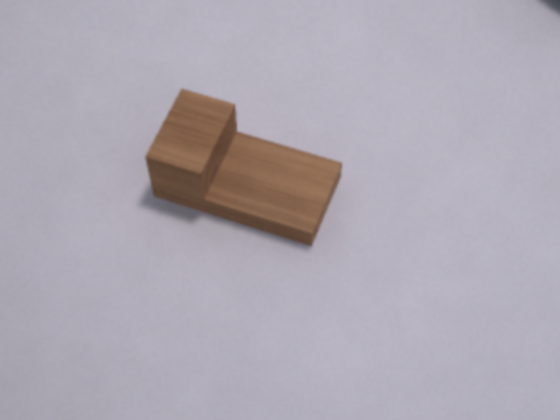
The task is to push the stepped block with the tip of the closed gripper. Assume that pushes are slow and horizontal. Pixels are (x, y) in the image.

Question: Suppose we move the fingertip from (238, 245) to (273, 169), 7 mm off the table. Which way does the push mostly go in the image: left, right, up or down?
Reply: up

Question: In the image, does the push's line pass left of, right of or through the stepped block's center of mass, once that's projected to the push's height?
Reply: Right of it

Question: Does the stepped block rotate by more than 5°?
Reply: Yes.
